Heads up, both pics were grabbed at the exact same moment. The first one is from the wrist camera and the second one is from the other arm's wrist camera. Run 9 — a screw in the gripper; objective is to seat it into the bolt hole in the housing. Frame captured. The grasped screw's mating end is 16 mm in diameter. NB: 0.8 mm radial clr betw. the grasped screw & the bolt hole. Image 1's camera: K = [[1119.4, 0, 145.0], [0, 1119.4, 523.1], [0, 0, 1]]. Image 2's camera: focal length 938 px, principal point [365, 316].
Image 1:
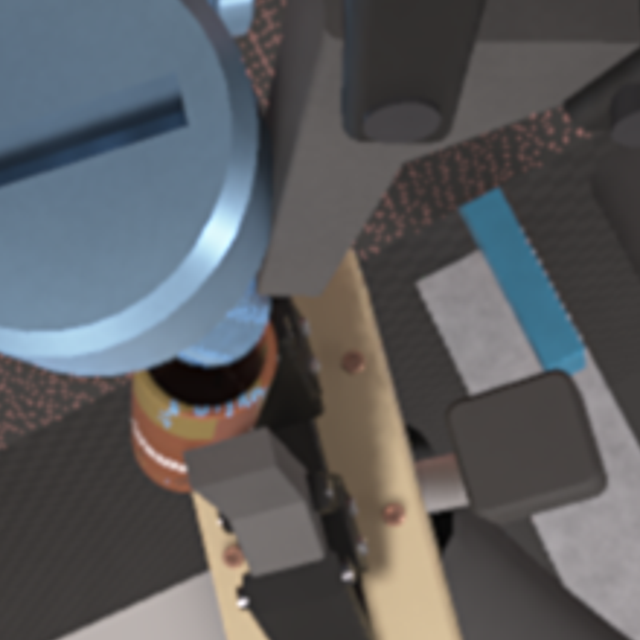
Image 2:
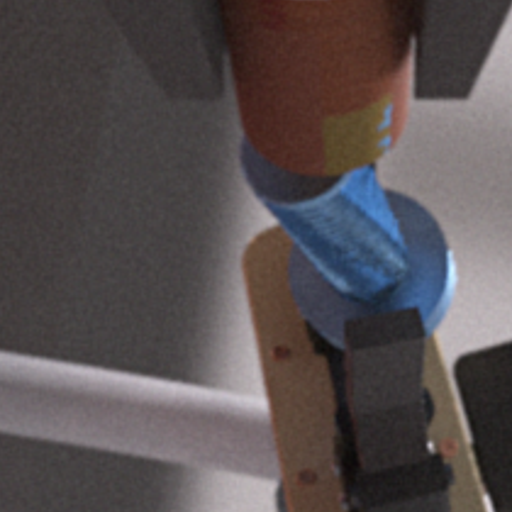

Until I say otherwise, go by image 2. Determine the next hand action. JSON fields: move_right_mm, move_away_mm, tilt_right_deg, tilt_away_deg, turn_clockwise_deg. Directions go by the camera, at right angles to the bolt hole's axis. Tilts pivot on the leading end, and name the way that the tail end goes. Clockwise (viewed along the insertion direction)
{"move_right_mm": 3.7, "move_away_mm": 1.4, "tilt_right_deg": -10, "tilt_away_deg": -15, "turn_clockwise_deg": 0}
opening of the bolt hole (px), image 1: [204, 348]
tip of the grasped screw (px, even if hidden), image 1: [212, 308]
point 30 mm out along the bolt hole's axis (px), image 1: [220, 257]
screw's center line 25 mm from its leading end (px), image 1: [176, 272]
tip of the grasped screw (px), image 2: [297, 148]
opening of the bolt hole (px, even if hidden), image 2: [323, 109]
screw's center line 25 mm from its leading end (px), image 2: [334, 209]
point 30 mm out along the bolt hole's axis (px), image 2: [331, 241]
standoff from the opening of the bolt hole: 5 mm
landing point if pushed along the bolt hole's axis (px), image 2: [294, 120]
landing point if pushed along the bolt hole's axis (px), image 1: [210, 322]

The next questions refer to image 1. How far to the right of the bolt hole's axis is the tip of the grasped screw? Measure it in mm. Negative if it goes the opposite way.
0
